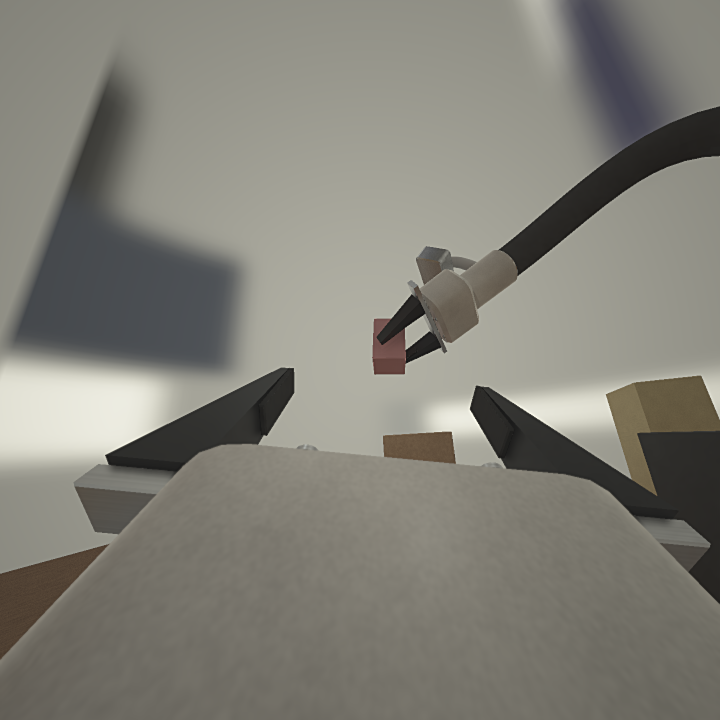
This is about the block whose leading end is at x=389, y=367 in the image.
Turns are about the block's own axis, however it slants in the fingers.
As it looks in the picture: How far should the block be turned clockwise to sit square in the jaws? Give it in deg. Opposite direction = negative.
-23
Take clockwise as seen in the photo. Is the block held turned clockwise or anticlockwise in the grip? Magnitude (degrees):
23 degrees clockwise
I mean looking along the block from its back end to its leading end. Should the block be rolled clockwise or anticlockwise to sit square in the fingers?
Clockwise
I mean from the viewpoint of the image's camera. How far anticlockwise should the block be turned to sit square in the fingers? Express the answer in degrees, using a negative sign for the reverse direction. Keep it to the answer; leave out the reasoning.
23
